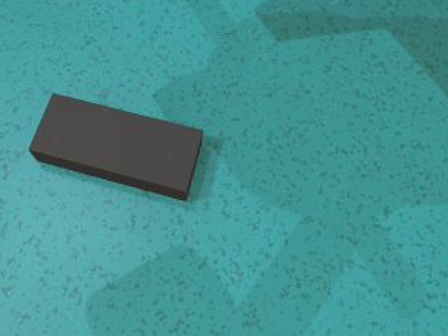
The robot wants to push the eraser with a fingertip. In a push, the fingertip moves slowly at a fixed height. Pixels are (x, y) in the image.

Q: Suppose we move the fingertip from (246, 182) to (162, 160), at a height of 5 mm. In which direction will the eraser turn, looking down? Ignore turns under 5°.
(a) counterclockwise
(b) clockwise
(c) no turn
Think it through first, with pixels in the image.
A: In the image, it goes mostly left.
The center of mass is at (118, 146).
The push's line passes through the center of mass.
Pushing left, through the center of mass, slides it with almost no turn.
Answer: c
